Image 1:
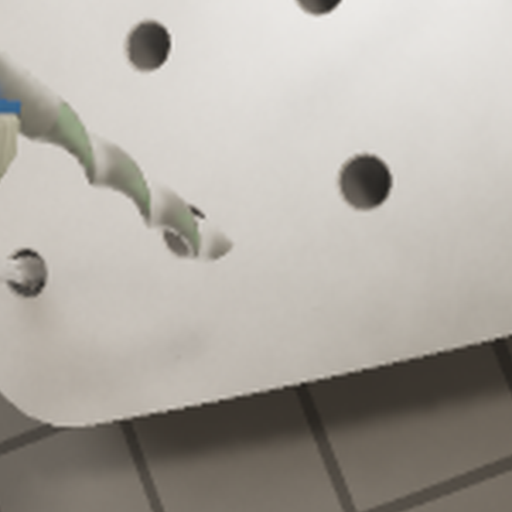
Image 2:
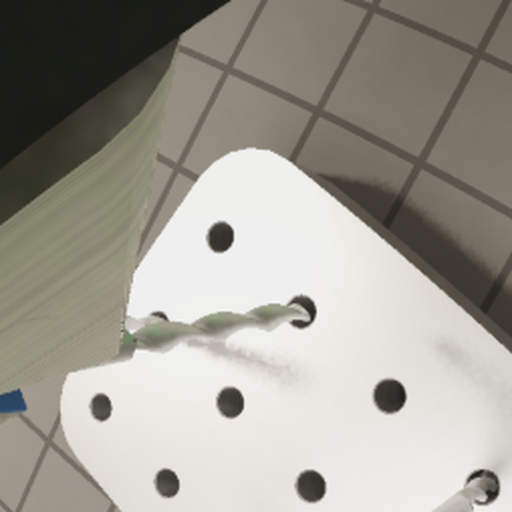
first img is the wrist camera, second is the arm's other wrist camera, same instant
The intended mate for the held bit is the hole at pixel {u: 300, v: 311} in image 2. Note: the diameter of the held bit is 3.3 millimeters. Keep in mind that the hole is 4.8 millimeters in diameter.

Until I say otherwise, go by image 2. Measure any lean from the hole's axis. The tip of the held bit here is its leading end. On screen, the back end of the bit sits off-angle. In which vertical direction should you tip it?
Up
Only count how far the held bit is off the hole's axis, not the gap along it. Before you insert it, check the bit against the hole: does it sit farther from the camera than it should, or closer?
Closer
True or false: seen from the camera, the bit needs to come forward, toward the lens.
False
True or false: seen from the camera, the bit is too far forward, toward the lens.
True
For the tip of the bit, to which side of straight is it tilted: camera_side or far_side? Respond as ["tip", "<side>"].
["tip", "camera_side"]
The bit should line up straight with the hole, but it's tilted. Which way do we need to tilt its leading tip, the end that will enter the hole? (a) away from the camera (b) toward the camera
a
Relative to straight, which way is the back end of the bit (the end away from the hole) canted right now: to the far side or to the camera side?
Far side
